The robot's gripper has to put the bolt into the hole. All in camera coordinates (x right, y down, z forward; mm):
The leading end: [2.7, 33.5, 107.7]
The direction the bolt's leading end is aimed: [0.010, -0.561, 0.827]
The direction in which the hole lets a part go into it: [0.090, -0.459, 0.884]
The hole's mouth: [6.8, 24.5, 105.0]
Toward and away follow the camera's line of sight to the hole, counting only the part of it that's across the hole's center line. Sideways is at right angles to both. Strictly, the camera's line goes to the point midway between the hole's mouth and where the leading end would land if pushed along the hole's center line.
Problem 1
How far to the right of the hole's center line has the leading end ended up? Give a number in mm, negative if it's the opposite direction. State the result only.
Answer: -3.6
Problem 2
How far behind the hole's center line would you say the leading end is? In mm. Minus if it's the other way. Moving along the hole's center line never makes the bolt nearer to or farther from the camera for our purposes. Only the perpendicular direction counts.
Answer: 9.3
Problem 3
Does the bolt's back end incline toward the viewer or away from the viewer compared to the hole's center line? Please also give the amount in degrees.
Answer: away, 7 deg
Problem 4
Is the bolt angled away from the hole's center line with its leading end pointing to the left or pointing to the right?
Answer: left
